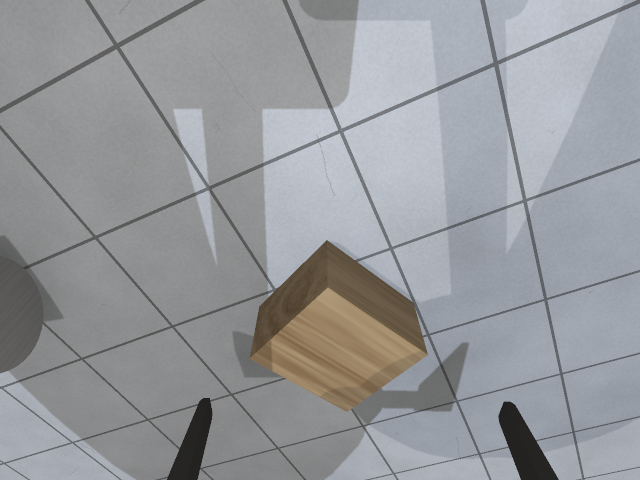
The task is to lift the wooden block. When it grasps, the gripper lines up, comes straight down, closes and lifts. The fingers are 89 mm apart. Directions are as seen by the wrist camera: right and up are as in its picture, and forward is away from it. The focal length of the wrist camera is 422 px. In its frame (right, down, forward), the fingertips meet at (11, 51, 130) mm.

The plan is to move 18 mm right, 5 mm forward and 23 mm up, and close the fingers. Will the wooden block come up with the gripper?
No.

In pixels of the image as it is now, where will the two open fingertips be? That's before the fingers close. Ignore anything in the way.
(272, 326) and (551, 329)

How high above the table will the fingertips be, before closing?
13 mm

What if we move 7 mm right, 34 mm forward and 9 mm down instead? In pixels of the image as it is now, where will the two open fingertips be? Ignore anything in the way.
(252, 395) and (482, 398)

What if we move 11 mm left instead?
(175, 405) and (465, 408)

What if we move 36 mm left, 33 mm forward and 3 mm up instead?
(139, 363) and (370, 366)

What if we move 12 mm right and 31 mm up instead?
(251, 303) and (540, 307)

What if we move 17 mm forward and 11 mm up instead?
(224, 354) and (481, 357)
